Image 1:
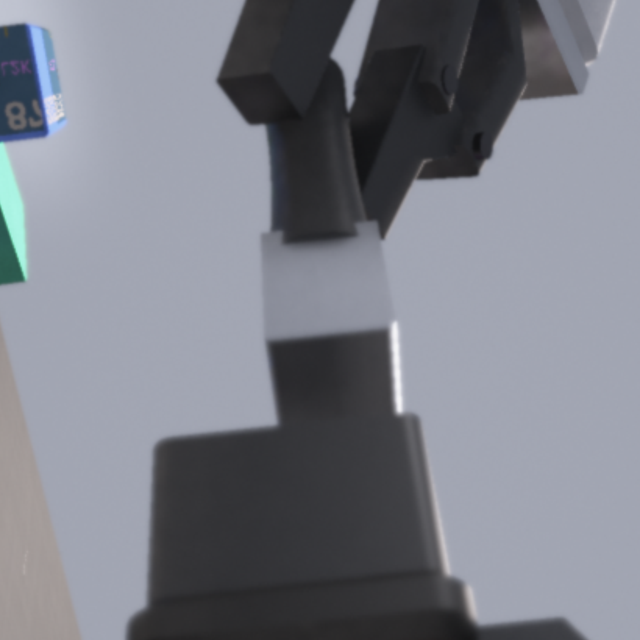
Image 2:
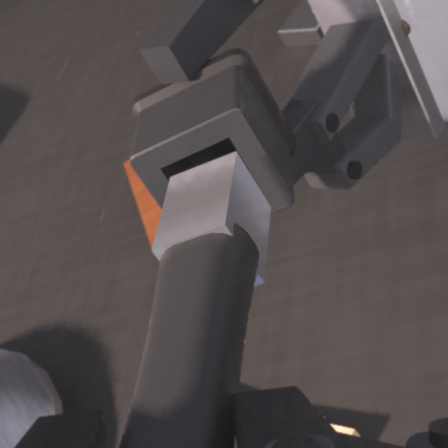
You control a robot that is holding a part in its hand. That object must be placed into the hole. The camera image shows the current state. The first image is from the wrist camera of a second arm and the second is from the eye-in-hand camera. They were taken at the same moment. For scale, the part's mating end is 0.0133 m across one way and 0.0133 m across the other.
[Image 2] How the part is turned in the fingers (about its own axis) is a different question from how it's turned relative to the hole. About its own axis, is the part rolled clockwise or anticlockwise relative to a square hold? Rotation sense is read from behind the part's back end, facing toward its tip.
anticlockwise
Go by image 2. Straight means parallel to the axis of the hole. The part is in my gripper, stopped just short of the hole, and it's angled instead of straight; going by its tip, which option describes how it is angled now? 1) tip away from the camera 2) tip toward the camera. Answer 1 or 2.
2
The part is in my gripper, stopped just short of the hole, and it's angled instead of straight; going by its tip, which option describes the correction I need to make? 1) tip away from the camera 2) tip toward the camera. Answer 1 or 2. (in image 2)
1
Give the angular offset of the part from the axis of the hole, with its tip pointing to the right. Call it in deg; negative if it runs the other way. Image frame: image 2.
5.0
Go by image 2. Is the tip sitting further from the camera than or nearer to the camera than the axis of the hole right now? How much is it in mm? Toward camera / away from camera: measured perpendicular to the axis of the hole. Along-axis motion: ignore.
nearer, 7 mm
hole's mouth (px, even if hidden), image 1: (298, 508)
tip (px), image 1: (335, 383)
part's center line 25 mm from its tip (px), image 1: (321, 255)
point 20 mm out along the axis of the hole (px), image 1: (288, 371)
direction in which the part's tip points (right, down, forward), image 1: [0.06, 0.63, -0.77]
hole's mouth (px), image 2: (212, 182)
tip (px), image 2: (221, 190)
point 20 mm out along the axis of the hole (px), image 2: (210, 245)
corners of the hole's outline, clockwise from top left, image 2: (159, 168), (229, 137), (264, 195), (197, 223)
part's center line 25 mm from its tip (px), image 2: (204, 286)
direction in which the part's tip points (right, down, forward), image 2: [0.14, -0.64, 0.76]
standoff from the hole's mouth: 12 mm
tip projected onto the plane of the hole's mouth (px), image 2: (222, 153)
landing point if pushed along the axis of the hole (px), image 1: (345, 471)
